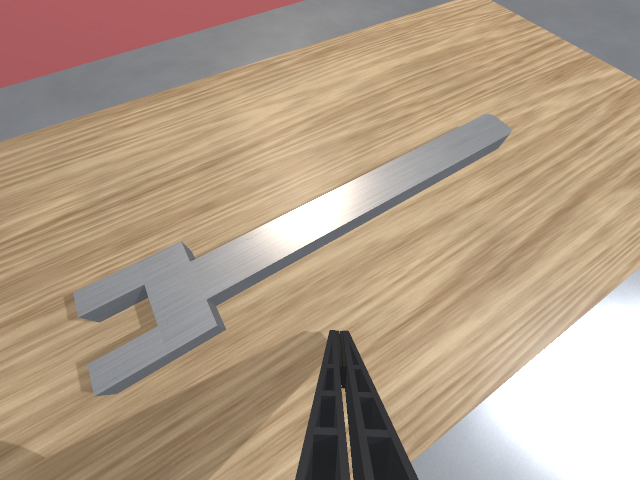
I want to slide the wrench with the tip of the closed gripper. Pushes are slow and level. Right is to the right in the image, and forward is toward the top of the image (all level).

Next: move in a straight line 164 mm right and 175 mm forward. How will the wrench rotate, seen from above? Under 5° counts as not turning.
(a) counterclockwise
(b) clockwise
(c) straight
c

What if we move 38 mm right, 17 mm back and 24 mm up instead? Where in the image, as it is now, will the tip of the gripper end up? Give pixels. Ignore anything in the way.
(449, 382)

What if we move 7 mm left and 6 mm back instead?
(323, 354)

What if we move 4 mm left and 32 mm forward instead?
(329, 274)
